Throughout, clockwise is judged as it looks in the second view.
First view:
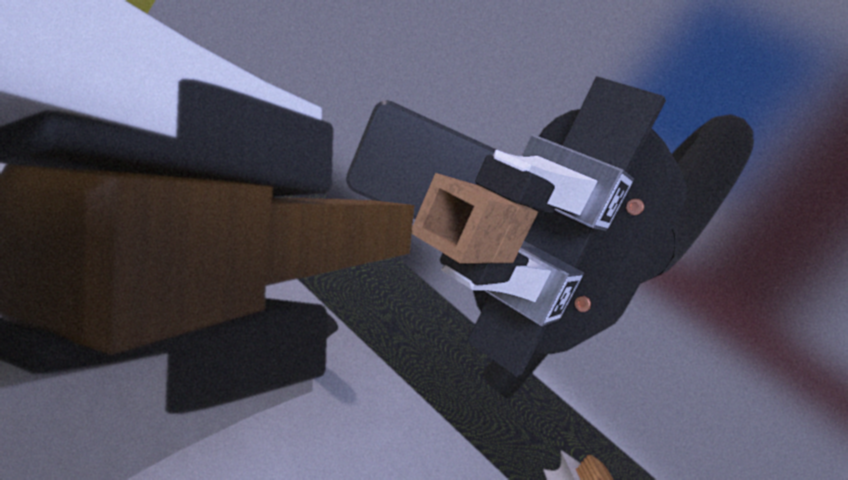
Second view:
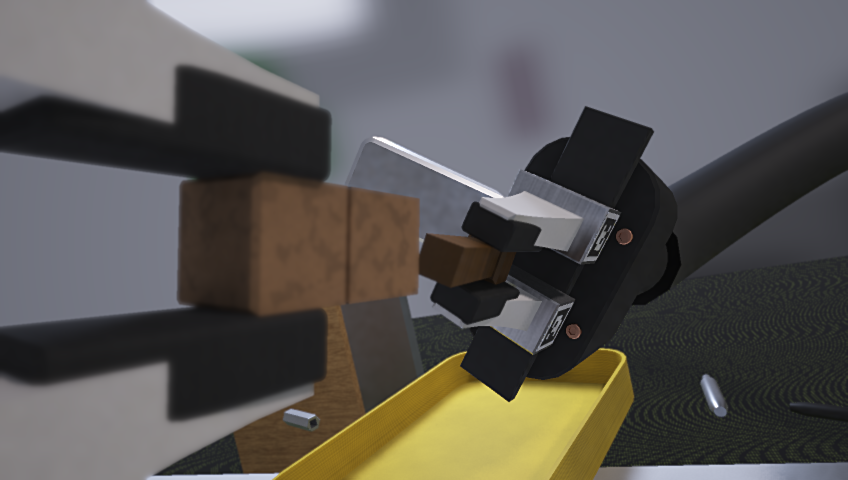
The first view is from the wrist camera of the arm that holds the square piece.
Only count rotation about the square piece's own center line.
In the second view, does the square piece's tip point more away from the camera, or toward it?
toward
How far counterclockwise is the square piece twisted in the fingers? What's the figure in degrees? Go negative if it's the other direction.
7
